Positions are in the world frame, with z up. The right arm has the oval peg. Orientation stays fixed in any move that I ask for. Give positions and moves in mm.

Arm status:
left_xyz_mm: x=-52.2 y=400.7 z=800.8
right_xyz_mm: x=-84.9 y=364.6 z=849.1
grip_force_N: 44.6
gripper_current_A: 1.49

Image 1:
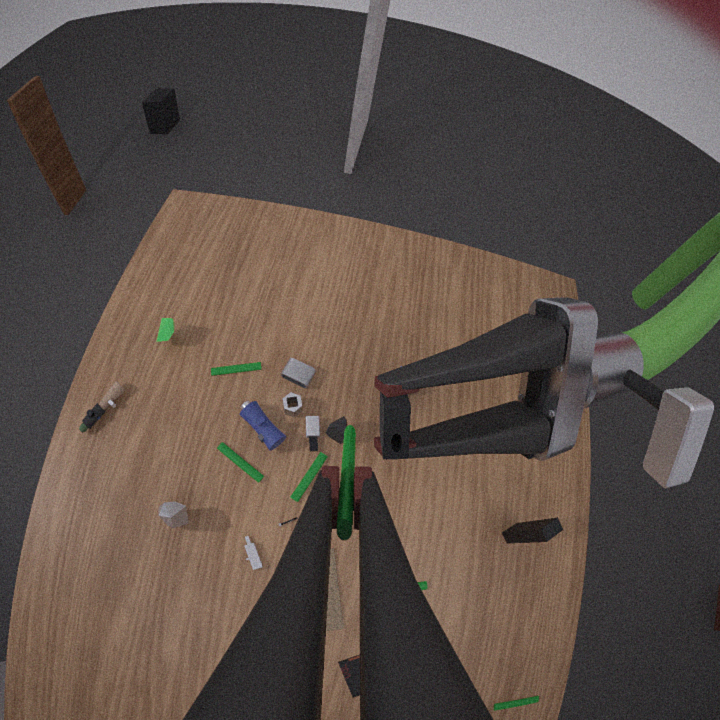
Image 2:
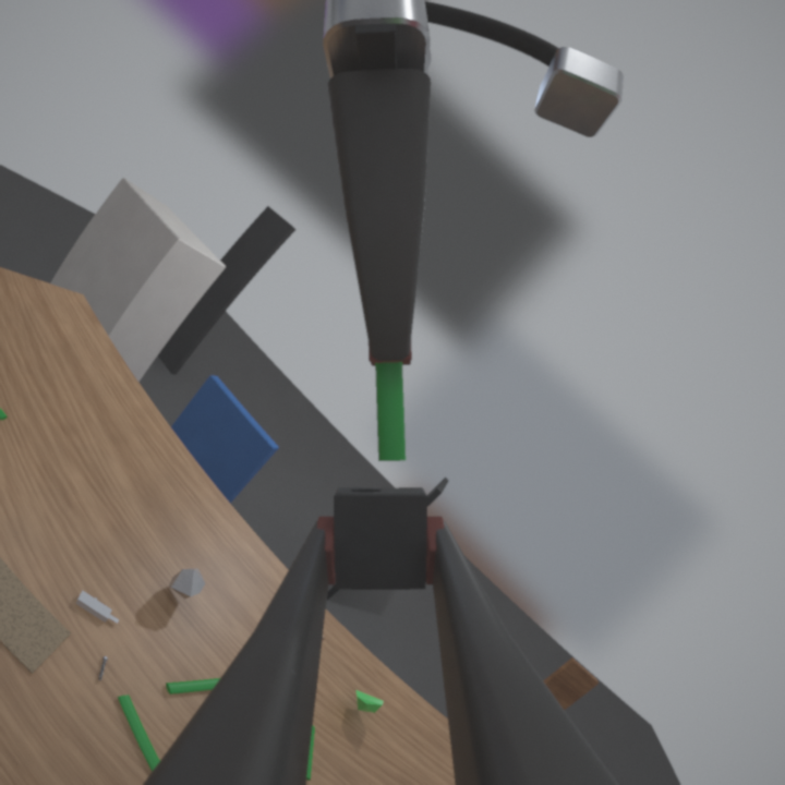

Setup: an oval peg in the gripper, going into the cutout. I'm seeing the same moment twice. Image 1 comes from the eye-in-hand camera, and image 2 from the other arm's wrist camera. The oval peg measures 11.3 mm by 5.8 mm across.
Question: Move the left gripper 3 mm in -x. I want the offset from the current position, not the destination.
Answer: x=-3.0 y=0.0 z=0.0
